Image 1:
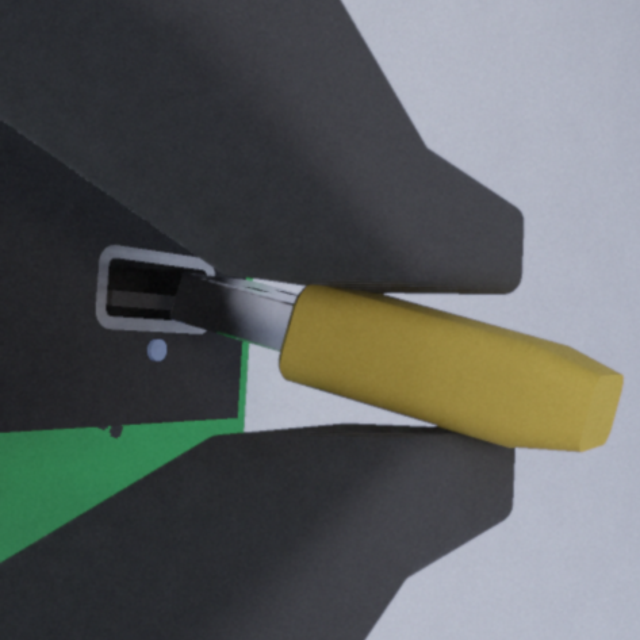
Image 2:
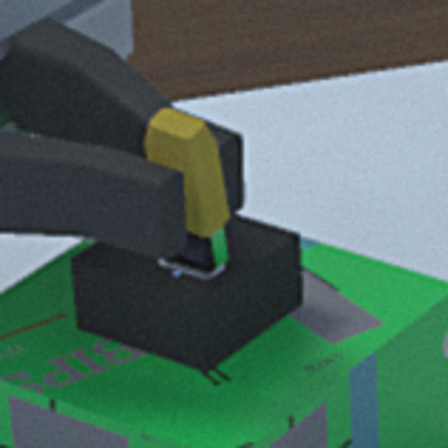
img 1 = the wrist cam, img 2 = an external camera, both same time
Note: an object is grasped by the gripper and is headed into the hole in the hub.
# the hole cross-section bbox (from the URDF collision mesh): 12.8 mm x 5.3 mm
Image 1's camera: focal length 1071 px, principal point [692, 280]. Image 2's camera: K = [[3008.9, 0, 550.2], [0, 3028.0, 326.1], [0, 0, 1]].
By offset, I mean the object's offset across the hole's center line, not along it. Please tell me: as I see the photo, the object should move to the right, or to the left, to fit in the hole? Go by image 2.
To the left
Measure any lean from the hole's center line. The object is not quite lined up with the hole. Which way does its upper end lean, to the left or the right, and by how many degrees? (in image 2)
To the left, 5°
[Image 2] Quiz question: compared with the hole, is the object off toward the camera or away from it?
Toward it
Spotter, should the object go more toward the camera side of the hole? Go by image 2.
No
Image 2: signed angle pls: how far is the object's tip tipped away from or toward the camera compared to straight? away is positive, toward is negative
+14°
